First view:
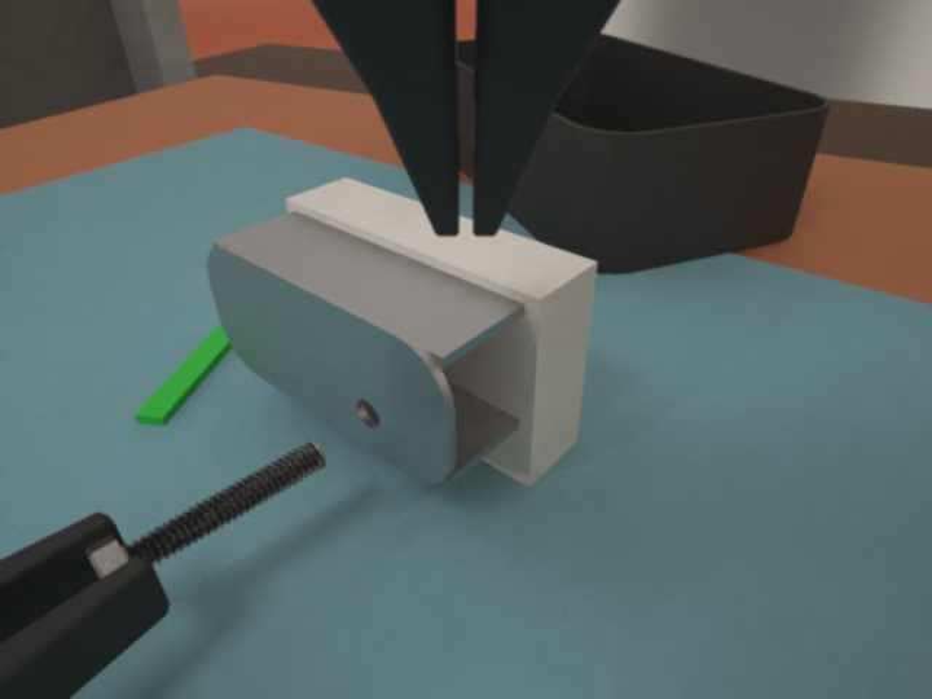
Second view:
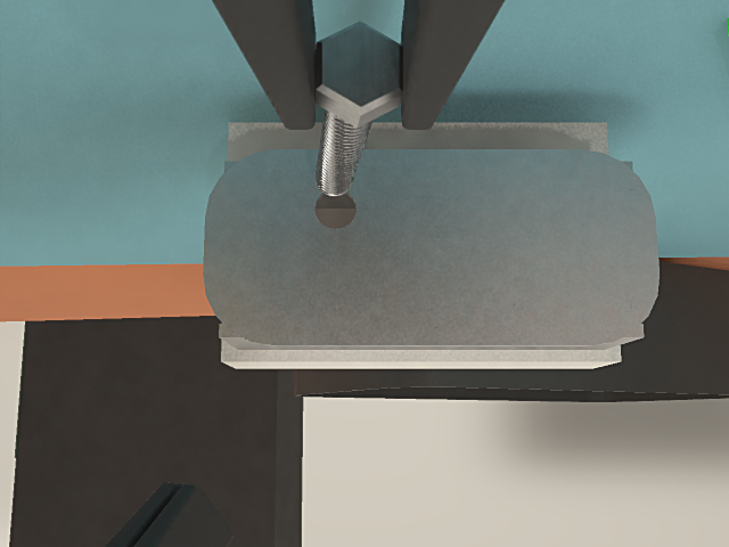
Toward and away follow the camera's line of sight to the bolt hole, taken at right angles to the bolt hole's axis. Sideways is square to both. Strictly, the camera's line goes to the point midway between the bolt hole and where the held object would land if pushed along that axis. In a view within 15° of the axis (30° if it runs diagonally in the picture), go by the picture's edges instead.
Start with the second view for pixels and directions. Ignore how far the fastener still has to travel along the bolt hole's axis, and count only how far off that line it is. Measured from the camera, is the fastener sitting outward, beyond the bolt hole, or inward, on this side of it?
Outward
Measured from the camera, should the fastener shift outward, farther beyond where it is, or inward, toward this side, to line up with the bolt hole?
Inward
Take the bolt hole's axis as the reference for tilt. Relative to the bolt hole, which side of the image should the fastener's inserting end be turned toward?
Right
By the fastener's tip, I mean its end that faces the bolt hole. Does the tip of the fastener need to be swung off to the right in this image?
Yes.
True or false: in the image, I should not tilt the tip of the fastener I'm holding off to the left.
True
